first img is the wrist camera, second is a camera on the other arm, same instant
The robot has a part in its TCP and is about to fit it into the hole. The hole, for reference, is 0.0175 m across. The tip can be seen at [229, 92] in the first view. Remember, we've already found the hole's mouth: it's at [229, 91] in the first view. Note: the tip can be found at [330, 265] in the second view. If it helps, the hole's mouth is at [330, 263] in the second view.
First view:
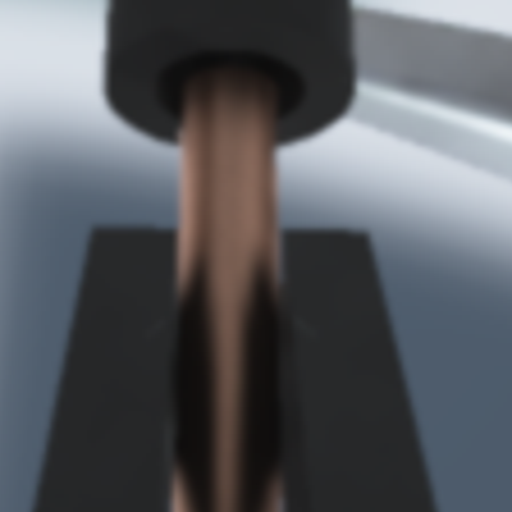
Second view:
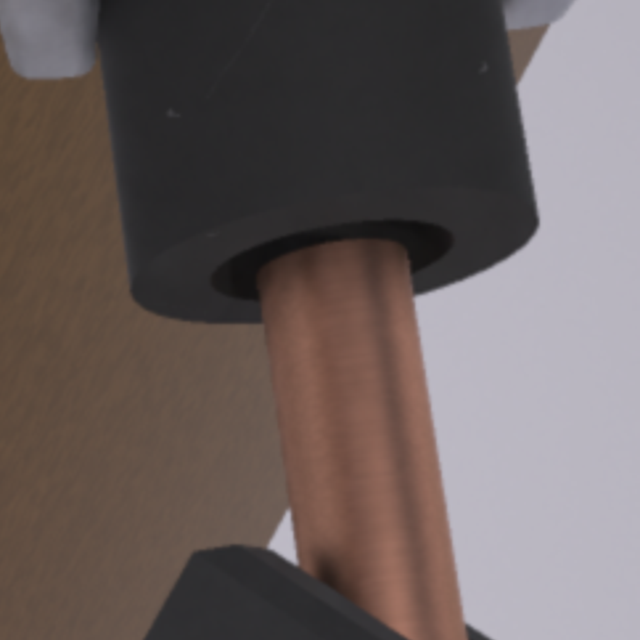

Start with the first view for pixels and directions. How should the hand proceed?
It's lined up and straight, so push it straight in.
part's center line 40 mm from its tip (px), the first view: [227, 430]
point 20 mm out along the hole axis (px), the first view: [228, 250]
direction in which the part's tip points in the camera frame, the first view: [0.02, -0.89, 0.46]
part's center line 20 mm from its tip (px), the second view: [371, 538]
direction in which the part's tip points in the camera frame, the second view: [-0.11, -0.98, 0.16]
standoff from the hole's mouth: 0 mm
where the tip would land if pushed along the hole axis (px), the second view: [330, 263]
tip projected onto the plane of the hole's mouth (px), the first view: [229, 91]
